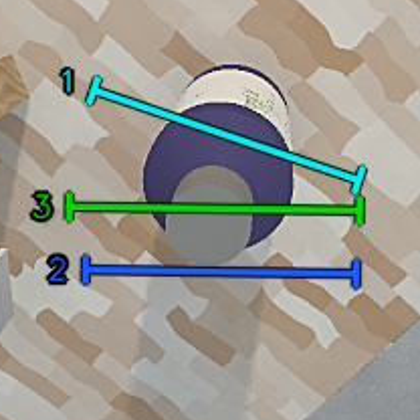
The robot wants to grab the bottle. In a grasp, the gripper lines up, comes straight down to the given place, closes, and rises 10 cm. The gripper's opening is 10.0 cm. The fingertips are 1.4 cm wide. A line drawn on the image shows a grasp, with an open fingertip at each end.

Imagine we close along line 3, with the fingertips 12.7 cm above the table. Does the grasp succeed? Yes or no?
Yes
